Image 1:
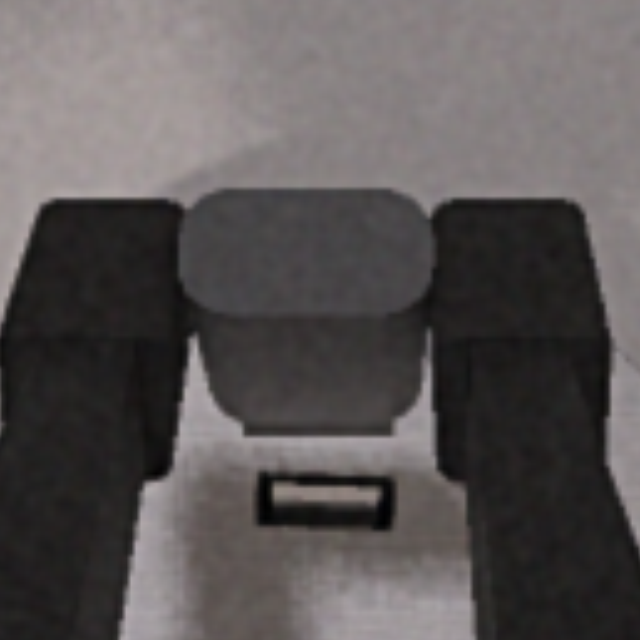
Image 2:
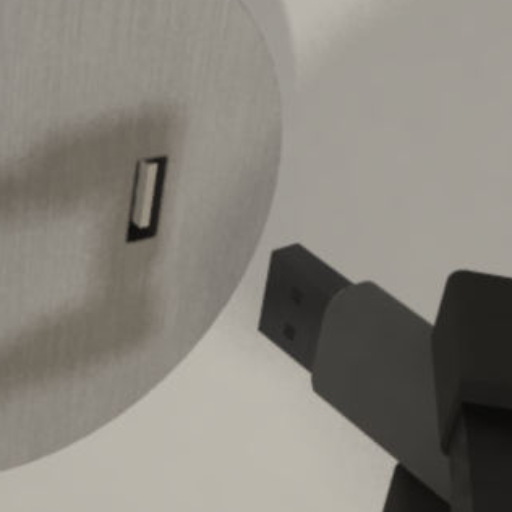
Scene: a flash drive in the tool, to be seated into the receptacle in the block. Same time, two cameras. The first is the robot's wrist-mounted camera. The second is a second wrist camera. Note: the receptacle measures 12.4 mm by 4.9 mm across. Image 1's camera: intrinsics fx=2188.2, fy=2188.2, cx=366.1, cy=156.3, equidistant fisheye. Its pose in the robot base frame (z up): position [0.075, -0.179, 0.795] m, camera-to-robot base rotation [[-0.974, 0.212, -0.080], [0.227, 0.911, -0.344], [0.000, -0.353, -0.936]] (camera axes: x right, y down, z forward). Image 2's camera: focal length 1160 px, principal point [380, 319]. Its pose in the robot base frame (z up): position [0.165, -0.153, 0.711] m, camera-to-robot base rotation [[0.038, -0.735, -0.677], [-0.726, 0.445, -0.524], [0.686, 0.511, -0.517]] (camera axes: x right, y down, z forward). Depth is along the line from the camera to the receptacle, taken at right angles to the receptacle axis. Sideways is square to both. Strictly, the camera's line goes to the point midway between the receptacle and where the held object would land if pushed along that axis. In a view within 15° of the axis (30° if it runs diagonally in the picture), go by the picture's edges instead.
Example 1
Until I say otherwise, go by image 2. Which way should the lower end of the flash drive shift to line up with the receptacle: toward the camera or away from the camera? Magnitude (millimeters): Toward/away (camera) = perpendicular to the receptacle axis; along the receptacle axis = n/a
toward, 1.7 mm

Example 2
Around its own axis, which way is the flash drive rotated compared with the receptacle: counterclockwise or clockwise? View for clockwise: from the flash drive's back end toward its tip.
counterclockwise

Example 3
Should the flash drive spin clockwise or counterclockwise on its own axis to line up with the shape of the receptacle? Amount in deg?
clockwise, 2°

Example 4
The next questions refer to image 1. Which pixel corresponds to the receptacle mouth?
[324, 501]

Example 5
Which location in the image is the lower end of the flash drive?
[319, 410]

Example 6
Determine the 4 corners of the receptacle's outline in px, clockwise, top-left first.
[257, 472], [394, 477], [392, 530], [254, 524]

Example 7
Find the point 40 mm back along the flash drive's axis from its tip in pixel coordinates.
[306, 255]

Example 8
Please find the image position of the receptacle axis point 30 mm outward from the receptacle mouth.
[317, 422]

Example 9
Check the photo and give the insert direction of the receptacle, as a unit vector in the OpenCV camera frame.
[0.00, 0.35, 0.94]

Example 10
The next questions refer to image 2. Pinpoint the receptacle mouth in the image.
[146, 199]

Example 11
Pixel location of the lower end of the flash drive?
[276, 286]

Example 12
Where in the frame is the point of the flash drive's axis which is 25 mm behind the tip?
[418, 395]

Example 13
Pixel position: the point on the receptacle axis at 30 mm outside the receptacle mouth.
[291, 313]

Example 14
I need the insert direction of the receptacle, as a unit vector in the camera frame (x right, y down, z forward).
[-0.69, -0.51, 0.52]

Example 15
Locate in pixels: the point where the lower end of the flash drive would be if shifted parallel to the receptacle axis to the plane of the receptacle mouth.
[160, 196]

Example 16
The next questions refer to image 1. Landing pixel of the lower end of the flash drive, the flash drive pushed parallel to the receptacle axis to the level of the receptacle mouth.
[324, 476]
